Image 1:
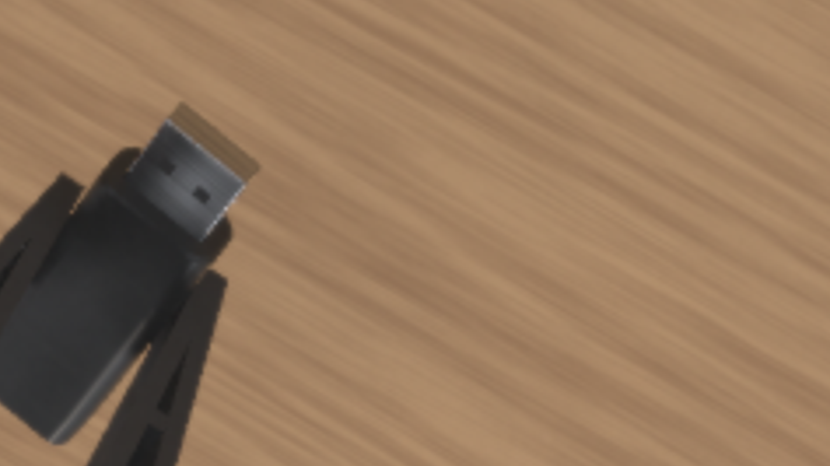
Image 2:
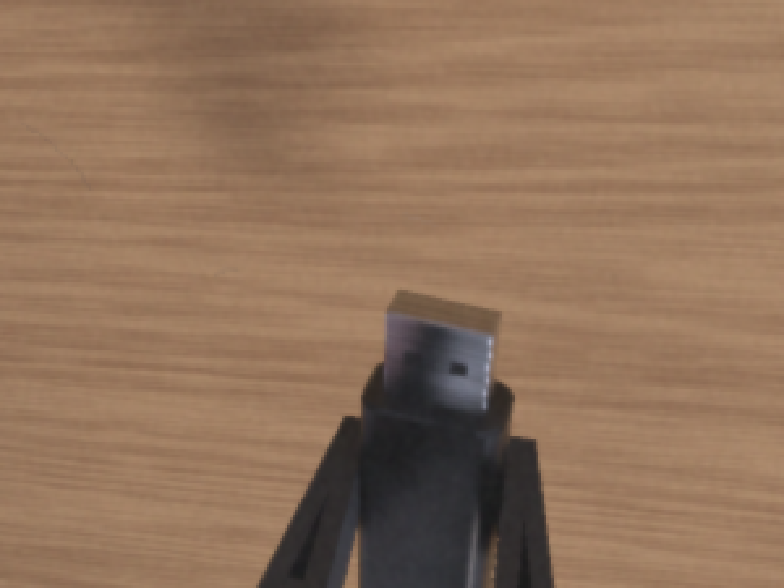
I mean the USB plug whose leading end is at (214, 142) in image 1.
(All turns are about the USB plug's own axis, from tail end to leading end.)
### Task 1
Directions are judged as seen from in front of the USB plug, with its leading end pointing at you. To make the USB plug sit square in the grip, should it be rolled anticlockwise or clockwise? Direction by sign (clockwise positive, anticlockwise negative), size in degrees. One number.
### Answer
-9
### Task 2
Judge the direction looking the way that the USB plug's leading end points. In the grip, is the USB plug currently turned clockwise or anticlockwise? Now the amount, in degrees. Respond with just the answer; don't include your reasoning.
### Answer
9° anticlockwise
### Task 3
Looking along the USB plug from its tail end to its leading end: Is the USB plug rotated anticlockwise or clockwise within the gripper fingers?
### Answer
Anticlockwise
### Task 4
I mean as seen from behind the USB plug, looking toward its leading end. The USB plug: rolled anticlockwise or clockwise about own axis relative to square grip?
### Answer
Anticlockwise
